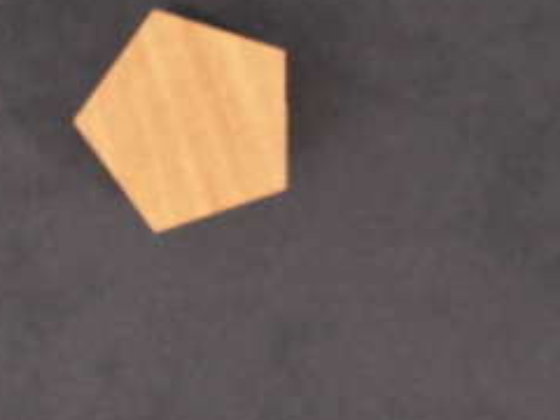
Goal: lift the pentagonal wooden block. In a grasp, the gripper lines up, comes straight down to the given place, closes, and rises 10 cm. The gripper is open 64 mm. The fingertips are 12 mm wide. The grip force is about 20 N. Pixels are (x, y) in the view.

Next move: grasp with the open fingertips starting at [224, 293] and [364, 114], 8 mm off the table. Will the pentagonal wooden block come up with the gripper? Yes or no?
No
